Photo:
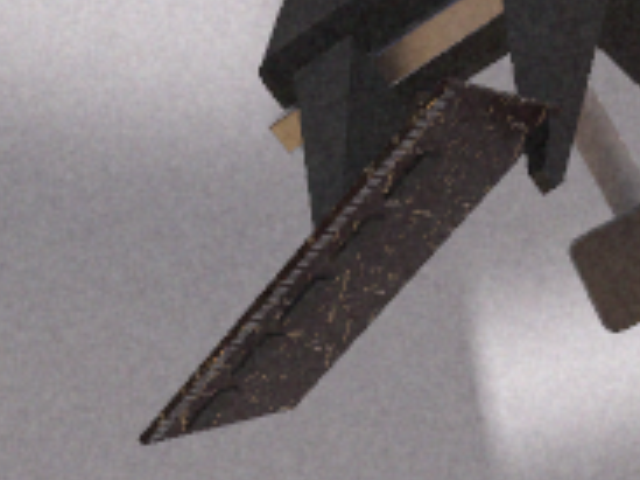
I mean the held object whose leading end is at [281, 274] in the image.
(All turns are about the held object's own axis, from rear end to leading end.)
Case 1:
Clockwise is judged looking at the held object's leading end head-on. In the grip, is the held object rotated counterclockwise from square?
Yes
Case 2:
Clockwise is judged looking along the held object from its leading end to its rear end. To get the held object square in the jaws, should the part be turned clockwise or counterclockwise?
Clockwise
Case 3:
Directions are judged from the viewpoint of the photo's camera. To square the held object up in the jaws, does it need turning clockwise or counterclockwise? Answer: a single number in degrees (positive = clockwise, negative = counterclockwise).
16
